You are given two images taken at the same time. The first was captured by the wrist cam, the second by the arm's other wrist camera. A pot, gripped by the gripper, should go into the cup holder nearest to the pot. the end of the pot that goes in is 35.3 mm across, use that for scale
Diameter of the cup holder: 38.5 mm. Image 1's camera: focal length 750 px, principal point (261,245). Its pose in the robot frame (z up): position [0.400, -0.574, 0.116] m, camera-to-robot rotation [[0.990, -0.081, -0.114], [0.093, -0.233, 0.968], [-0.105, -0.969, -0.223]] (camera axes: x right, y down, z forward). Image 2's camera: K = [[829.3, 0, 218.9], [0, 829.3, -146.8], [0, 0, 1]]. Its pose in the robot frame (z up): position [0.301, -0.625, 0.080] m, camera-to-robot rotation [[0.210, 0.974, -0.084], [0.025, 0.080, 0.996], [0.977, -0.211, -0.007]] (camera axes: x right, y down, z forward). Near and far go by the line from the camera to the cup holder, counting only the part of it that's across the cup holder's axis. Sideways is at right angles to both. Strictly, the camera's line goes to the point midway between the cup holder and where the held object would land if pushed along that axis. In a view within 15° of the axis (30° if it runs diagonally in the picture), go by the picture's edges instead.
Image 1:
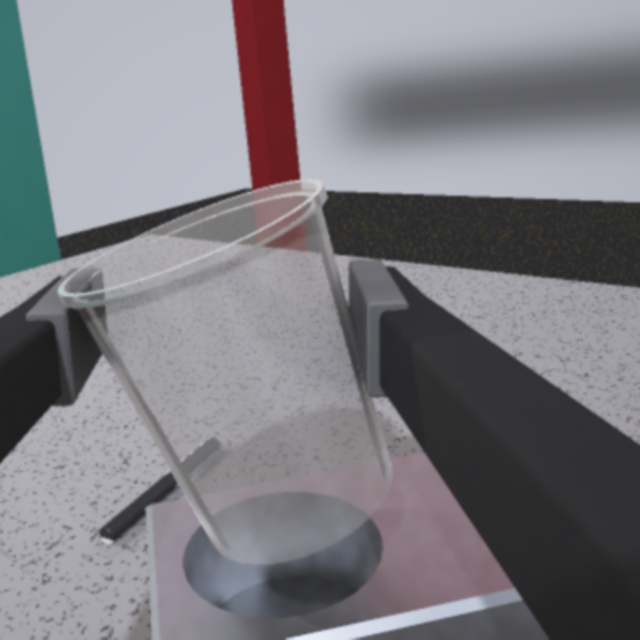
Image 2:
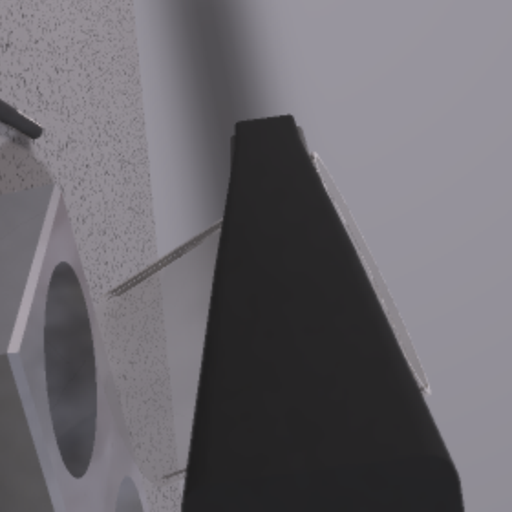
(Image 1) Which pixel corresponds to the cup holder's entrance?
(282,546)
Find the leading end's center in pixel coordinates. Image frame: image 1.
(299,496)
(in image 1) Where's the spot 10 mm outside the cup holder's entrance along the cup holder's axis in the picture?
(277,500)
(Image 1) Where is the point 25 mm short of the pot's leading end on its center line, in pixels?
(250,376)
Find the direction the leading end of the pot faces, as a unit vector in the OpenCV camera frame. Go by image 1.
[0.36, 0.91, 0.21]
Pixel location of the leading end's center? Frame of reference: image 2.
(136,384)
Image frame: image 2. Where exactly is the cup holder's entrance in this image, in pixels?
(72,363)
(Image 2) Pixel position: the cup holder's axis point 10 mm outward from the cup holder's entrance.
(119,353)
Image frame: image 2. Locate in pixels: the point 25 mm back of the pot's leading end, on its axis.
(246,327)
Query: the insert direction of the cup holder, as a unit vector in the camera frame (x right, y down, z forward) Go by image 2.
[-0.98, 0.21, 0.01]
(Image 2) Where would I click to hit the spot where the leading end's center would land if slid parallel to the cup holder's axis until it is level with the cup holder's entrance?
(73,397)
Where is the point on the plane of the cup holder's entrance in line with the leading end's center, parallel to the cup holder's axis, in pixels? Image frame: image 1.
(306,558)
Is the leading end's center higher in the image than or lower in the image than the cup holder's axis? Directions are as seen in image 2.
lower
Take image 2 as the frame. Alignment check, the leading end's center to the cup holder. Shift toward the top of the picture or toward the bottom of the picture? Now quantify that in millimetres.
5.9 mm up
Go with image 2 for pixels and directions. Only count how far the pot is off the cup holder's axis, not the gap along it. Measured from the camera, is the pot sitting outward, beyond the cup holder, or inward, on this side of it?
Inward
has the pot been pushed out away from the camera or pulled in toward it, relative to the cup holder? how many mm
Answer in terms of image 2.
pulled in toward the camera, 1.3 mm
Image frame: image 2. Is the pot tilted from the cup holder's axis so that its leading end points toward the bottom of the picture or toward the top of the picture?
down
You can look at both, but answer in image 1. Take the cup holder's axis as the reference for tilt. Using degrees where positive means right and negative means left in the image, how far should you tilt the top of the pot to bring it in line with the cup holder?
15°
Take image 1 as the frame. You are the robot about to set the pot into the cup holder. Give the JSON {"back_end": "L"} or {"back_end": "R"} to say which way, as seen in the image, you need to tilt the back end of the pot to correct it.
{"back_end": "R"}
